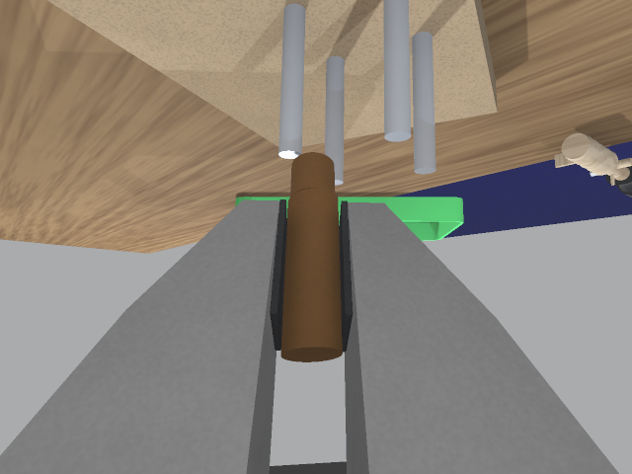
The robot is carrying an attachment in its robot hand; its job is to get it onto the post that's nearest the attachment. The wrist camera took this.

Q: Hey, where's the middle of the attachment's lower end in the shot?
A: (313, 166)

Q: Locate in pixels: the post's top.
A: (290, 155)

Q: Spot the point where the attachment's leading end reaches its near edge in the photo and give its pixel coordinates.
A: (313, 151)

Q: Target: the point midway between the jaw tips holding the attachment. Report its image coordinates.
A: (313, 223)

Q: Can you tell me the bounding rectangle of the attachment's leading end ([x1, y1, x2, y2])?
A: [291, 151, 334, 179]

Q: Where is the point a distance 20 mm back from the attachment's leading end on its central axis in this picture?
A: (312, 238)

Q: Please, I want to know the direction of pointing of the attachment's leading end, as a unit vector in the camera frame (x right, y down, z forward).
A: [0.00, -0.85, 0.52]

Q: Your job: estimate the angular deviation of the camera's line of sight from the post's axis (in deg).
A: 70

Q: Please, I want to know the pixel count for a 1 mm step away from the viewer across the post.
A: 1.5

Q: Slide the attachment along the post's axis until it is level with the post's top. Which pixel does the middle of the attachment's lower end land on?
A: (313, 158)

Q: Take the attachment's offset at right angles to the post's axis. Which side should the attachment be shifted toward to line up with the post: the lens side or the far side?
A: the lens side

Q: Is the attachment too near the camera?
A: No

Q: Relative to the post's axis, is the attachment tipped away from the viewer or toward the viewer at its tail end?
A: Toward

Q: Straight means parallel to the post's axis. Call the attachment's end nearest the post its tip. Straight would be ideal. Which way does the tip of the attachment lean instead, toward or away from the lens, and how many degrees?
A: Away from the lens, 22°
